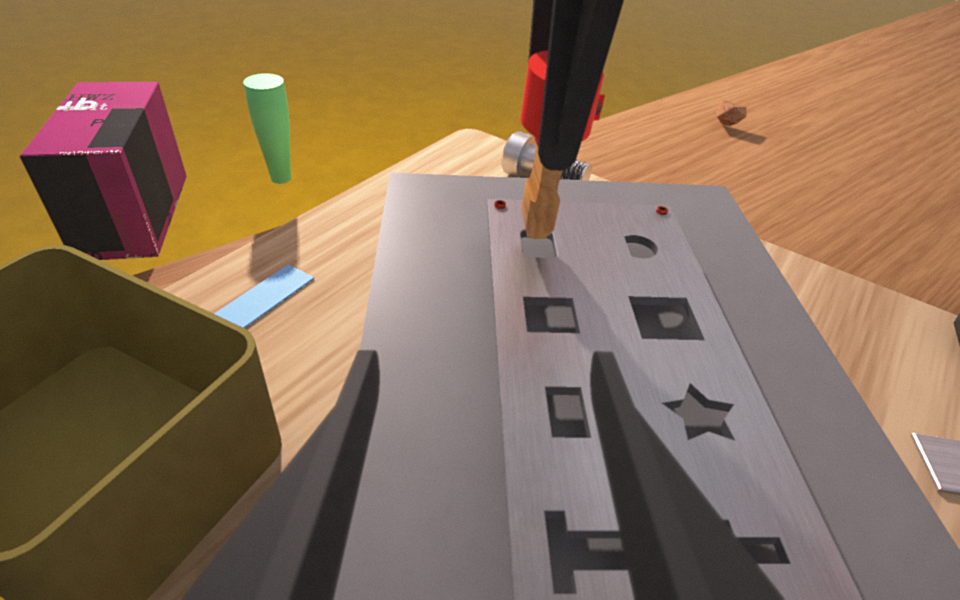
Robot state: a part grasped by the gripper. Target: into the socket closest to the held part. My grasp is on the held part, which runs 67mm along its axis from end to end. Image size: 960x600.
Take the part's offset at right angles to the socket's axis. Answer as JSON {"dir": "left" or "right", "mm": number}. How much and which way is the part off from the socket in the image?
{"dir": "left", "mm": 2.2}
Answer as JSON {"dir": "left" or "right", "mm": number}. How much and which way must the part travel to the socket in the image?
{"dir": "right", "mm": 2.2}
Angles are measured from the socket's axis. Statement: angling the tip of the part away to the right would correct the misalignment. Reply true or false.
true
